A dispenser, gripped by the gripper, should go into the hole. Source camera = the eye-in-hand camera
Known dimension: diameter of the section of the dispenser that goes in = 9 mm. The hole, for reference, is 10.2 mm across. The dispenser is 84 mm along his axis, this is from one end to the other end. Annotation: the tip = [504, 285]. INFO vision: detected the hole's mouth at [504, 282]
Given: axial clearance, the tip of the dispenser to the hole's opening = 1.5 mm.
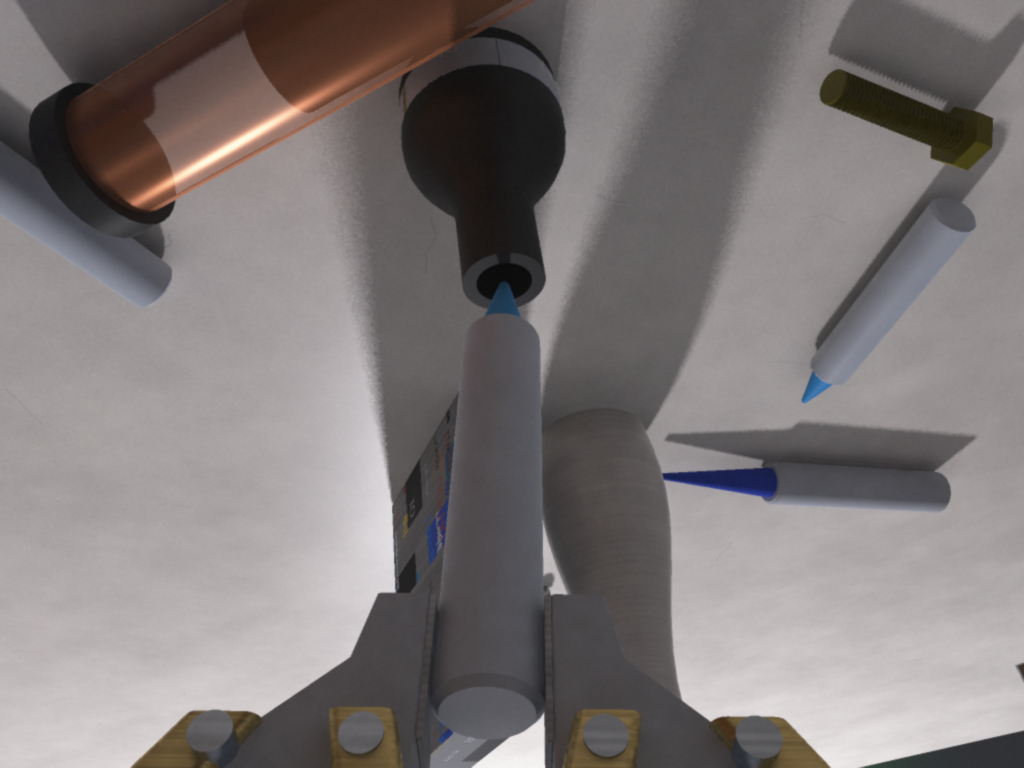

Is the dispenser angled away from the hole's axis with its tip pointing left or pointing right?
Right

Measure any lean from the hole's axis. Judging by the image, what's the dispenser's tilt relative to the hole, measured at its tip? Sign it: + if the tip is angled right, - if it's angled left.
6°

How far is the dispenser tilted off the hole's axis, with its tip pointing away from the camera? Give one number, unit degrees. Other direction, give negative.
15

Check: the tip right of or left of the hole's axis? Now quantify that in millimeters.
Left, 0.1 mm

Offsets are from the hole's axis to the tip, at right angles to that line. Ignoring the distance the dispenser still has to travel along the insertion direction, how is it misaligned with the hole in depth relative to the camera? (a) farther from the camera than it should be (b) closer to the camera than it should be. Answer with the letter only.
b

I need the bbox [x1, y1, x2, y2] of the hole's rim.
[476, 262, 532, 301]

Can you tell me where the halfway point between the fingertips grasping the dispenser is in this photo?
[491, 617]

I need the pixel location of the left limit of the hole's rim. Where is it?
[476, 286]

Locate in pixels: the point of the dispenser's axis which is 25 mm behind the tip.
[500, 373]

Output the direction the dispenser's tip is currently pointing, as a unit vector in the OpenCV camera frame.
[0.02, -0.64, 0.77]

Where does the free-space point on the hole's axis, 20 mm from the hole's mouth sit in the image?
[516, 369]

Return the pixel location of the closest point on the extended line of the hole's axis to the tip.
[505, 288]

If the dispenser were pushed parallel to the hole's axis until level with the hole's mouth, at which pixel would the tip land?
[503, 279]

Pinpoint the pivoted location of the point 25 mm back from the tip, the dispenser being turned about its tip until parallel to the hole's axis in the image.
[520, 398]
